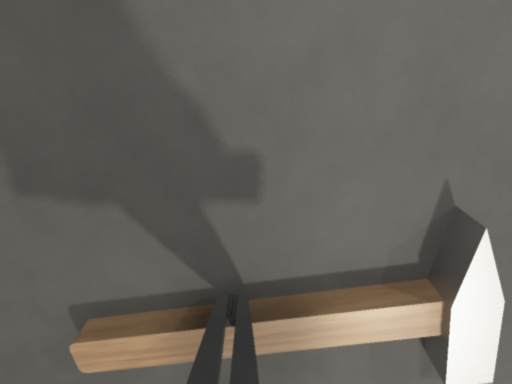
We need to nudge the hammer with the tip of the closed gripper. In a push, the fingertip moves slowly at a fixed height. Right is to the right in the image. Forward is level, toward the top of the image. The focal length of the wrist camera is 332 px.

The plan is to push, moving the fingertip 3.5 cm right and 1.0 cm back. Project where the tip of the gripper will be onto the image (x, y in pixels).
[302, 314]

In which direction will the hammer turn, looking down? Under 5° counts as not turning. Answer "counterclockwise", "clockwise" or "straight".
counterclockwise

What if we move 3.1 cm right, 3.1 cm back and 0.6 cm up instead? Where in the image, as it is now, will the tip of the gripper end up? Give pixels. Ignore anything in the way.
[294, 354]
